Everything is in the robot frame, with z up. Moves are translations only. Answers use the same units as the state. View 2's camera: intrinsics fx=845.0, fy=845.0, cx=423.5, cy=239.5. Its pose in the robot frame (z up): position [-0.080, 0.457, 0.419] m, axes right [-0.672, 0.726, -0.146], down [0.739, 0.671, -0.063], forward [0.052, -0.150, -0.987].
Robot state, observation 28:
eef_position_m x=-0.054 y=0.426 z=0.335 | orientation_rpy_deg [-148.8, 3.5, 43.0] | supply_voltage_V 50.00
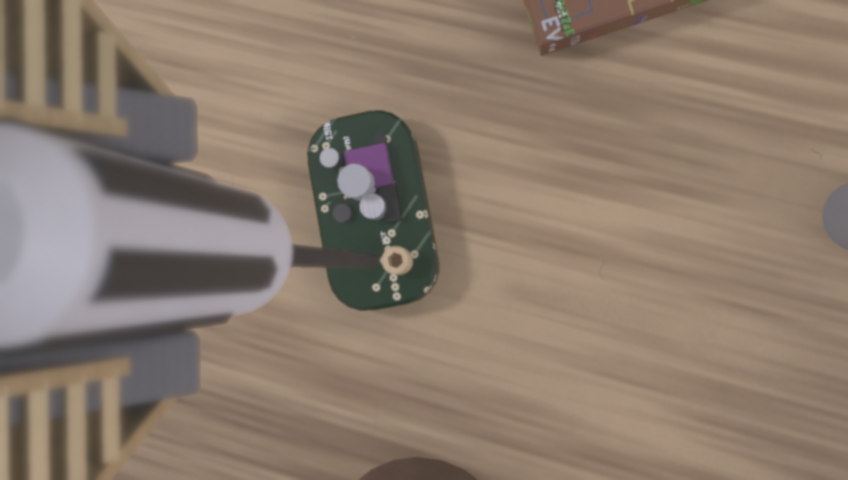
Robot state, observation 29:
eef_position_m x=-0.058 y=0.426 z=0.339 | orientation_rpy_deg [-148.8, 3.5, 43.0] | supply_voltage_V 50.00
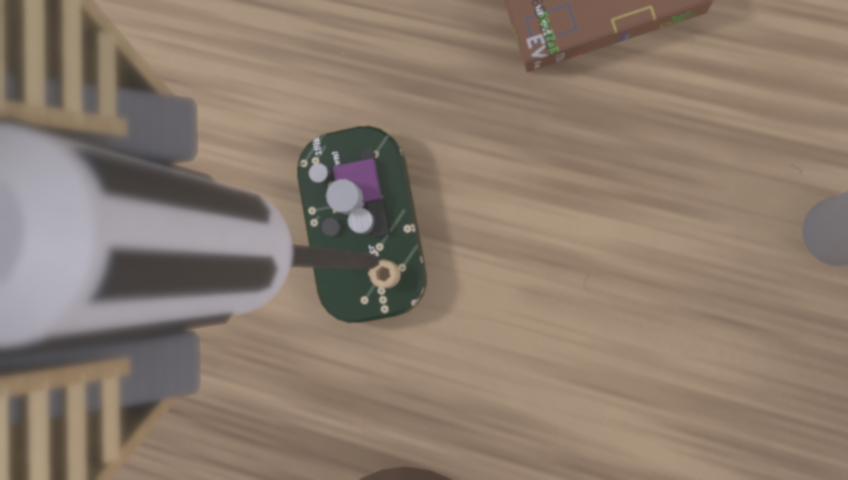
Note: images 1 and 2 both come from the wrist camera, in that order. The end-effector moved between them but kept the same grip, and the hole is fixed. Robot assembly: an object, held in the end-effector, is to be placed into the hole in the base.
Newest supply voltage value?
50.00 V
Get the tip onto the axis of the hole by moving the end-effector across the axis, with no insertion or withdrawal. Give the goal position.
x=-0.056 y=0.427 z=0.339
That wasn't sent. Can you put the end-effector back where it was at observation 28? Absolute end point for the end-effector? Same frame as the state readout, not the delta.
x=-0.054 y=0.426 z=0.335
